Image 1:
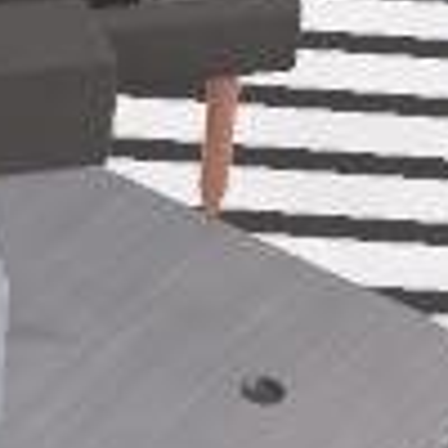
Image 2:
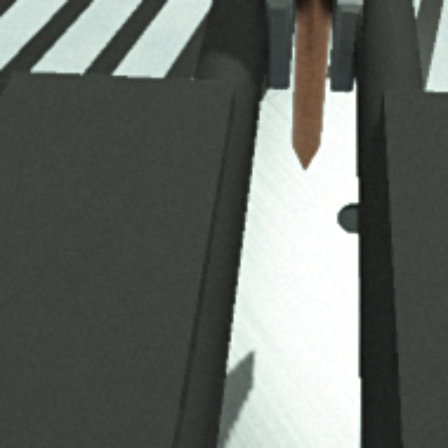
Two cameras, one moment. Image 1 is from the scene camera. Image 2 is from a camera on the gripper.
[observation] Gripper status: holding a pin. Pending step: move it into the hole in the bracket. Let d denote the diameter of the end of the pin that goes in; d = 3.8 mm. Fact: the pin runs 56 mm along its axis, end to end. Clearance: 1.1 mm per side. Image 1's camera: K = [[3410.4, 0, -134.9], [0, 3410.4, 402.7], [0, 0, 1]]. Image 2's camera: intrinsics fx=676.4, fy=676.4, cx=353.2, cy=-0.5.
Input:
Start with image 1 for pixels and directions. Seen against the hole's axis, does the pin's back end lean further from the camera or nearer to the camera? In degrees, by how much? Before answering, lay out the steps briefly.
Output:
If it were straight, the pin would be seen about 56° from end-on
It's seen about 55° from end-on
Its back end leans 56 - 55 = 1° nearer to the camera, so its lower end points further from the camera
Answer: Nearer, 1°

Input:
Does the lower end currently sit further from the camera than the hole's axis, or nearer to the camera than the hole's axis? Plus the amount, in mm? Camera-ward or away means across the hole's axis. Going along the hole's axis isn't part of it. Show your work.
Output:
Image 1: lower end at (209, 223), hole at (261, 390)
Image 2: lower end at (304, 169), hole at (355, 218)
Let g be the gap along the axis, d the offset away from image 1's camera, and s the offset to the right in image 1
s ≈ -10.5 mm
In image 1 it looks 19.8 mm out along the axis: 0.8 g + 0.6 d + 0.01 s = 19.8
In image 2 it looks -7.4 mm across the axis (right is positive): -0.96 d + 0.28 s = -7.4
Solving: g = 21.4 mm, d = 4.6 mm
Answer: Further, 4.6 mm

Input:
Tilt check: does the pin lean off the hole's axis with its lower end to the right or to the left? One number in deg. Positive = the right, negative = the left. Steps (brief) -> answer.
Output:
Lower end at (209, 223)
20 mm back along its center line: (223, 93)
If it were straight, that would be at (231, 92)
The difference has a component of 8.0 px to the left
At about 8.05 px/mm, that's 8.0 / 8.05 = 1.0 mm
Its back end leans asin(1.0 / 20) = 3° that way, so its lower end points to the right
Answer: 3
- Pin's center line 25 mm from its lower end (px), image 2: (312, 29)
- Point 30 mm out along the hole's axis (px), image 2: (374, 83)
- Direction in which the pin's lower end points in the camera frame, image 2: [-0.08, 0.76, 0.65]
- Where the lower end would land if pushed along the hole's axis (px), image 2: (299, 260)
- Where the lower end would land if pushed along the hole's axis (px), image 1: (186, 355)
